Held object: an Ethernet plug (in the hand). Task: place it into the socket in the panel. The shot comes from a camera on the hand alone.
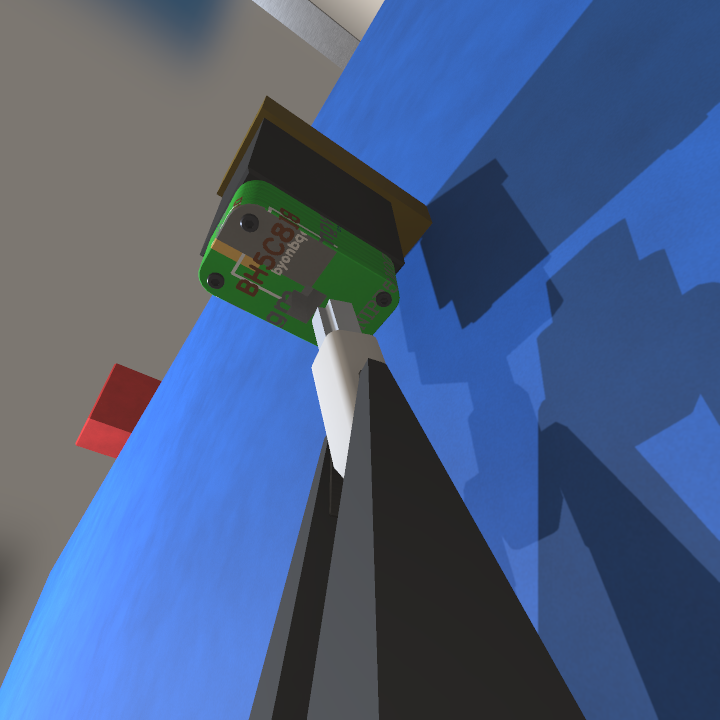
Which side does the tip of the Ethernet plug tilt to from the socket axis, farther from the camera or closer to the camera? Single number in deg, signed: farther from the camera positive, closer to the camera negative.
-5
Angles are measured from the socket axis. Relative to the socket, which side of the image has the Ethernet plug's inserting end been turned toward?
Left
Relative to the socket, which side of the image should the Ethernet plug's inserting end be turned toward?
Right
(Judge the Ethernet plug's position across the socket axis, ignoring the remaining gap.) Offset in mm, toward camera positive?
3.2 mm
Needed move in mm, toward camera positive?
-3.2 mm
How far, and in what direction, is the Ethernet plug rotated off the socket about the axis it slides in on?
12 degrees counterclockwise
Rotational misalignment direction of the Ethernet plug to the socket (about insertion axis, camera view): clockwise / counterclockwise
counterclockwise
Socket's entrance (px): (306, 304)
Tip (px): (332, 316)
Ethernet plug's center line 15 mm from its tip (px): (343, 353)
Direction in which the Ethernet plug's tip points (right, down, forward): [-0.23, -0.70, 0.68]
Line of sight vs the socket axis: 34°
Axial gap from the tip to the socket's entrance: 10.1 mm
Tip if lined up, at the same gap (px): (305, 324)
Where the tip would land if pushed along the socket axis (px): (332, 296)
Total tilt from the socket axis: 12°
